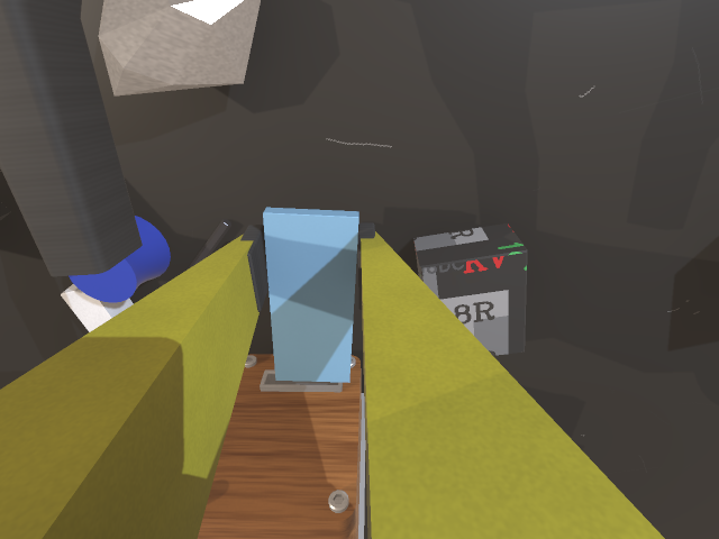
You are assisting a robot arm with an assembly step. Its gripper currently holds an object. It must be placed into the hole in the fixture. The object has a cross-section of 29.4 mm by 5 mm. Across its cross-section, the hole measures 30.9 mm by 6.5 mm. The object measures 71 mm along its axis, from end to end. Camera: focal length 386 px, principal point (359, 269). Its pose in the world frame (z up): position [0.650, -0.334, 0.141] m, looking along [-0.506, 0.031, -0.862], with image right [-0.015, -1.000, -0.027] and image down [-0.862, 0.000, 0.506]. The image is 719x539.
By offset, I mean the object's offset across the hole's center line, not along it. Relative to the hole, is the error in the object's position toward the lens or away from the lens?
Toward the lens
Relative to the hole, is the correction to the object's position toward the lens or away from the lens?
Away from the lens
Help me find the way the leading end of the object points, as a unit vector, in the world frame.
[-1.00, 0.07, 0.01]
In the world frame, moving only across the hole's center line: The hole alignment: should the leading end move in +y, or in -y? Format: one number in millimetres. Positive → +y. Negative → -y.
6.1
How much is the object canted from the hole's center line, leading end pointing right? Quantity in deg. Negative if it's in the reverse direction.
-4
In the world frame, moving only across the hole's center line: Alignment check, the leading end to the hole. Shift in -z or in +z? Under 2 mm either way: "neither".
-z
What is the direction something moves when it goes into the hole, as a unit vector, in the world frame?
[-1.00, 0.00, 0.00]
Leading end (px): (313, 377)
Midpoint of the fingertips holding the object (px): (313, 251)
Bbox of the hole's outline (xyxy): [264, 372, 338, 384]
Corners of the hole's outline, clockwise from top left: (267, 372), (338, 373), (337, 384), (264, 384)
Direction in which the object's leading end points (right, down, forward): [-0.05, 0.86, 0.50]
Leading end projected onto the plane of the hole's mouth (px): (314, 388)
